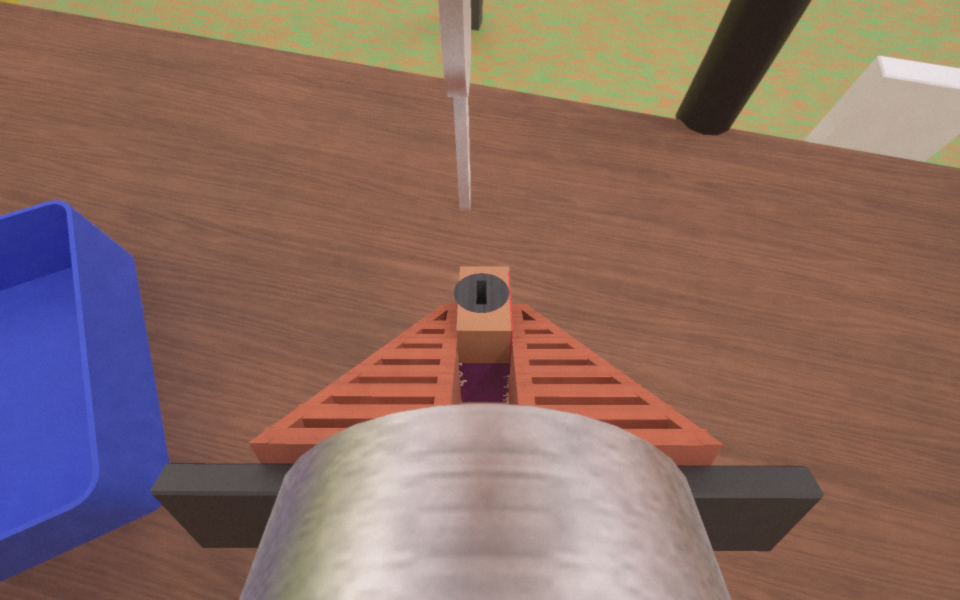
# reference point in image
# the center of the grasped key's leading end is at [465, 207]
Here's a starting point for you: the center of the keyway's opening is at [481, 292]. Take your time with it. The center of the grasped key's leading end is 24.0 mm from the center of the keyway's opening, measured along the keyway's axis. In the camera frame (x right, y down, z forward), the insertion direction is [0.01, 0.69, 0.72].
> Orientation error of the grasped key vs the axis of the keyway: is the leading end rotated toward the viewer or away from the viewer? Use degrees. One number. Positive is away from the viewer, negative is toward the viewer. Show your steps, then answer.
Leading end at [465, 207]
30 mm back along its center line: [459, 56]
If it were straight, that would be at [460, 53]
The difference has a component of 2.9 px toward the viewer
At about 2.11 px/mm, that's 2.9 / 2.11 = 1.4 mm
Its tail end leans asin(1.4 / 30) = 3° that way, so its leading end points away from the viewer
Final answer: 3

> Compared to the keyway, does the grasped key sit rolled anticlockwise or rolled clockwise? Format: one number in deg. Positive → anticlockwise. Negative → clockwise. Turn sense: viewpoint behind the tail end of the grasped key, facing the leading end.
-1

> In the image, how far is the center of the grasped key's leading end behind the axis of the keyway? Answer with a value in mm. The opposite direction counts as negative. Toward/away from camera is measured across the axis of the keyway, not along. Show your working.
Leading end at [465, 207], keyway at [481, 292]
Gap along the axis ≈ 24.0 mm
Pushed straight in, it lands at [468, 287]
Its miss has a component of 5.1 px away from the viewer
Scale that way ≈ 2.83 px/mm
Offset = 5.1 / 2.83 = 1.8 mm
Final answer: 1.8

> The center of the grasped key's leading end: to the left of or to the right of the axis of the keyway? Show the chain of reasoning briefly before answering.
Leading end at [465, 207], keyway at [481, 292]
Gap along the axis ≈ 24.0 mm
Pushed straight in, it lands at [468, 287]
Its miss has a component of 12.8 px to the left
Scale that way ≈ 4.0 px/mm
Offset = 12.8 / 4.0 = 3.2 mm
Final answer: Left
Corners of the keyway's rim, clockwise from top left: [476, 280], [486, 280], [486, 304], [476, 304]
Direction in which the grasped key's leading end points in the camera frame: [0.01, 0.66, 0.75]
